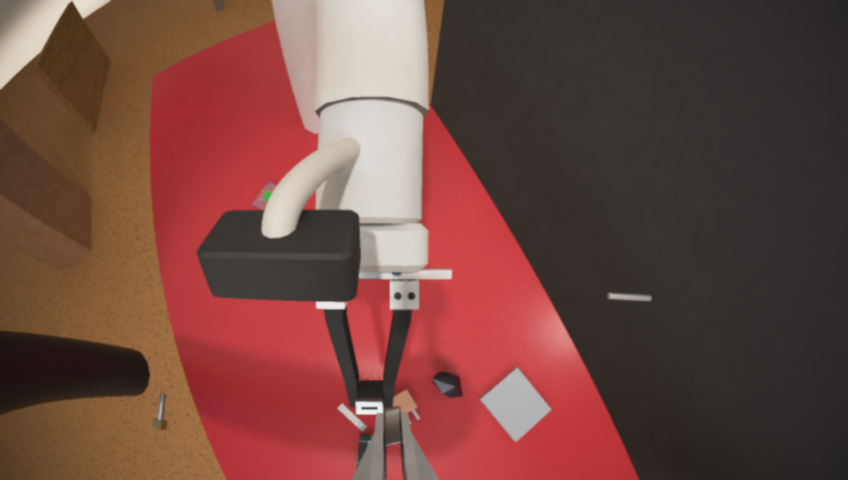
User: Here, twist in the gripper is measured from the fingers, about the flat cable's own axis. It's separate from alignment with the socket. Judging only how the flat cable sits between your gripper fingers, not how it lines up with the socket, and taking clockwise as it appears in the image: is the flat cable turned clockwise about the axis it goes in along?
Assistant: No

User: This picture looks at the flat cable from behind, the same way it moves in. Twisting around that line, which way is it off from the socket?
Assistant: Counterclockwise.

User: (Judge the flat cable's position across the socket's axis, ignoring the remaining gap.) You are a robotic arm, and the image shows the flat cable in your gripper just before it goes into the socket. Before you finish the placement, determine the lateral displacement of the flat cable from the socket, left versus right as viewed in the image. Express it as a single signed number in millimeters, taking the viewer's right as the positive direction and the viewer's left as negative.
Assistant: +13.3 mm

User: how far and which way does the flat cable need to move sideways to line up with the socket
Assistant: 13.3 mm left

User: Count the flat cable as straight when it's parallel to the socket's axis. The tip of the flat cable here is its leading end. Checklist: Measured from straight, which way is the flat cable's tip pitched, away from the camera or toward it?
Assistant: The tip is pitched 3° toward the camera.

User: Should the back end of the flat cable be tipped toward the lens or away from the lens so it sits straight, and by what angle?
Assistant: Toward the lens, 3°

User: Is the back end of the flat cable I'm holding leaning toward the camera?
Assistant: No.

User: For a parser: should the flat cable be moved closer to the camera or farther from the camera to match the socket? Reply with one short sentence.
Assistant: It should be moved farther from the camera.
